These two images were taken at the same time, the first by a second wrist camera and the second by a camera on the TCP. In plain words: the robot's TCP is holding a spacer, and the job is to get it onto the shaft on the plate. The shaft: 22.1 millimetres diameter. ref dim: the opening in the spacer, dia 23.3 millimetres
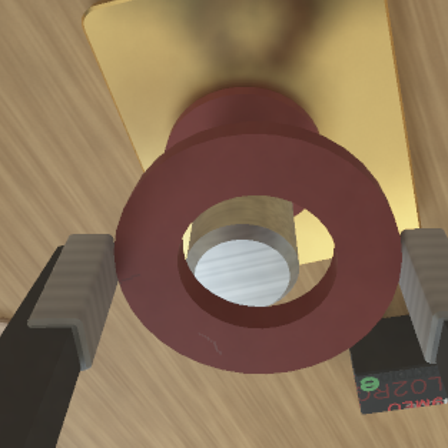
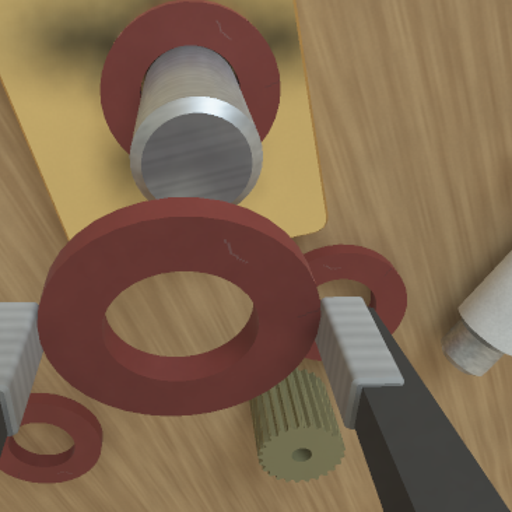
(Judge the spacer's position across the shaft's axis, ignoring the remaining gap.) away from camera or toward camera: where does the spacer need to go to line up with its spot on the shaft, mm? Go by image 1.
away from camera, 18 mm
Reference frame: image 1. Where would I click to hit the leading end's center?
(258, 245)
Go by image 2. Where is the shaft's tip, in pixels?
(196, 165)
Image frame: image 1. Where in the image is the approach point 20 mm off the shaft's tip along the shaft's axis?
(240, 370)
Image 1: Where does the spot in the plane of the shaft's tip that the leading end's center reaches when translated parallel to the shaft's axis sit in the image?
(257, 197)
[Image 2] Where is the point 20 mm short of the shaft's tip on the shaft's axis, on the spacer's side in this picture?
(202, 231)
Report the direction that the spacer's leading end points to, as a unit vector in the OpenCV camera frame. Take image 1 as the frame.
[0.02, -0.34, 0.94]
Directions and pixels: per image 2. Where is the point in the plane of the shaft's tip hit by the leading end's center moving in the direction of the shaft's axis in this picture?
(179, 260)
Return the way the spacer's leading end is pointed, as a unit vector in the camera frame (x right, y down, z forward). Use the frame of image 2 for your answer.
[-0.06, -0.52, 0.85]
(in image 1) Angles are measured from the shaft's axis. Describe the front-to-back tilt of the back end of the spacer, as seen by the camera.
Leaning toward the camera
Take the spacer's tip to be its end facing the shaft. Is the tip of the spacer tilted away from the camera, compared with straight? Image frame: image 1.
Yes
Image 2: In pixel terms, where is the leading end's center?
(179, 307)
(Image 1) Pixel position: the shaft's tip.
(242, 277)
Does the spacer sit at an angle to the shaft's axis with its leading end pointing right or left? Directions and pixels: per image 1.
right
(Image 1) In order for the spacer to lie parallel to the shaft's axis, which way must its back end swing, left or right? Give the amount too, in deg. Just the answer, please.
2° right
